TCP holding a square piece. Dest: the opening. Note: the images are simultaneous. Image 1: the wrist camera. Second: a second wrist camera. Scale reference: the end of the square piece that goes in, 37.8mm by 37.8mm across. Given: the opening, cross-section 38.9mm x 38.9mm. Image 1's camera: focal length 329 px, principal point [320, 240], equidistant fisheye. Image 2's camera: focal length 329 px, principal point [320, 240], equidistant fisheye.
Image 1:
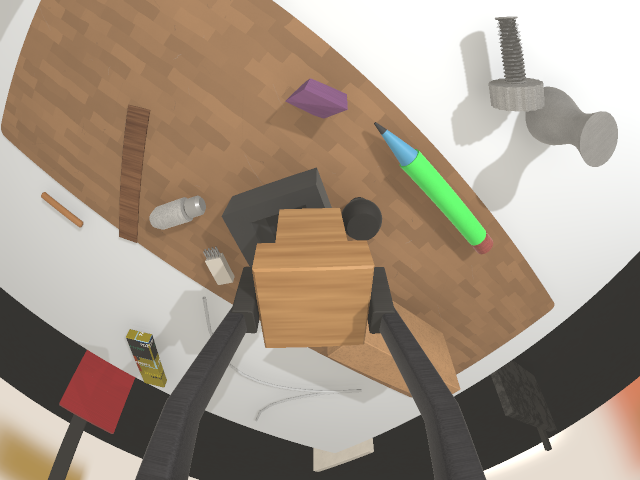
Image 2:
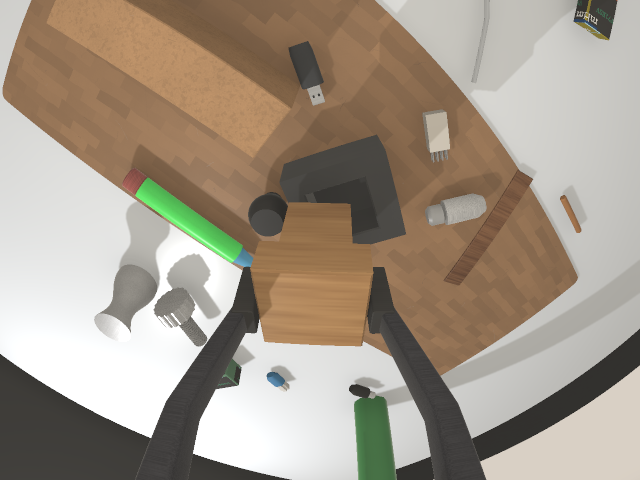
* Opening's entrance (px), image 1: [288, 238]
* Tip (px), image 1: [310, 234]
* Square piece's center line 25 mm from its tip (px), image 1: [311, 256]
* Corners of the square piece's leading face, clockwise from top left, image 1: [279, 209], [339, 207], [338, 257], [283, 258]
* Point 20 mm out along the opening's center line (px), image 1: [285, 255]
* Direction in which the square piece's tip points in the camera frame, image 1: [-0.05, -0.53, 0.85]
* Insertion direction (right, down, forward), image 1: [0.01, -0.55, 0.84]
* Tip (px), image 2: [319, 228]
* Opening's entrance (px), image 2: [343, 212]
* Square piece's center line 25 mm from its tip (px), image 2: [317, 252]
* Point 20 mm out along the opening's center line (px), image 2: [345, 228]
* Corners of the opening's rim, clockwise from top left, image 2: [305, 195], [364, 177], [379, 227], [324, 242]
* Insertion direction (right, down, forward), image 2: [-0.01, -0.57, 0.82]
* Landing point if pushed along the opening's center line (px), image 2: [319, 222]
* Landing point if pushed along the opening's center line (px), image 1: [310, 228]
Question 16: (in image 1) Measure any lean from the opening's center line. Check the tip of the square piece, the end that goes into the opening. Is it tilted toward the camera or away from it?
Away from it
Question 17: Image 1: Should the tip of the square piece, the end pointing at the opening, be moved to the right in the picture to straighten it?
Yes
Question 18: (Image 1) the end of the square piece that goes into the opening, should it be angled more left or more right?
right
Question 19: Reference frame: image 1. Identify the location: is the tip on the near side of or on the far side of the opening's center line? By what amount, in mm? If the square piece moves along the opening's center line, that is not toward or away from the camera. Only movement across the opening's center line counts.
9.8 mm to the near side
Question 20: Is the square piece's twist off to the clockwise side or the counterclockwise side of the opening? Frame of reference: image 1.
clockwise
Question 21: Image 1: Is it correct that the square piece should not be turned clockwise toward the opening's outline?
Yes
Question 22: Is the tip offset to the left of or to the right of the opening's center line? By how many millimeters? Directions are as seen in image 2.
16.2 mm left
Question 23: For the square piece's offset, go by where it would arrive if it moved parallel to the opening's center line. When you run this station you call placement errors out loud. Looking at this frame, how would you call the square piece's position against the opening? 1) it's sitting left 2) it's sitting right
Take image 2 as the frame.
1
